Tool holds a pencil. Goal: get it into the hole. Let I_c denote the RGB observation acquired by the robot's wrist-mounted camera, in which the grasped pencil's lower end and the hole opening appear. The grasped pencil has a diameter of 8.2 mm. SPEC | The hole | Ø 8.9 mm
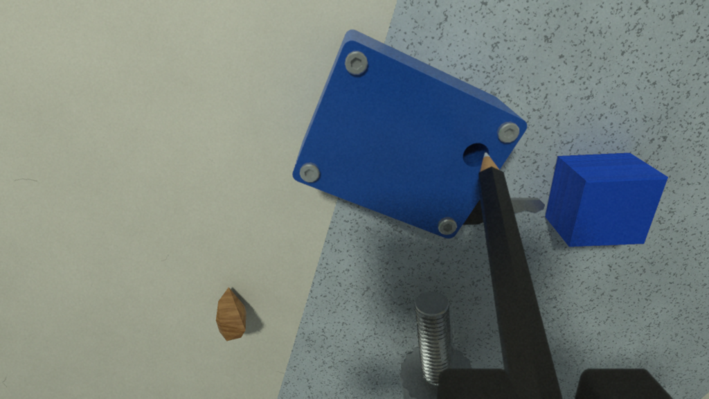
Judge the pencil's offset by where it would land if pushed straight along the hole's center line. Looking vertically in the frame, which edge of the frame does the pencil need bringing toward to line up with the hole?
The bottom edge

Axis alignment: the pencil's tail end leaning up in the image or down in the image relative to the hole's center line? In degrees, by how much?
down, 4°

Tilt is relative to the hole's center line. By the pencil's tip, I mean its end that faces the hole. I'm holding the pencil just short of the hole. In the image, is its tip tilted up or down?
Up

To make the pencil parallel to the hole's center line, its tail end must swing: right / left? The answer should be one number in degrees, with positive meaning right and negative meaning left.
11

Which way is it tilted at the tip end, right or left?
right
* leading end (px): (485, 153)
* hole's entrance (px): (475, 155)
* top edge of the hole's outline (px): (477, 142)
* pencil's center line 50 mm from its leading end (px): (504, 250)
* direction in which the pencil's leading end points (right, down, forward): [0.18, -0.53, 0.83]
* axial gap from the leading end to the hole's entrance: 4 mm
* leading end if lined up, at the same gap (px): (479, 160)
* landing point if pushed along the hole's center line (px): (482, 148)
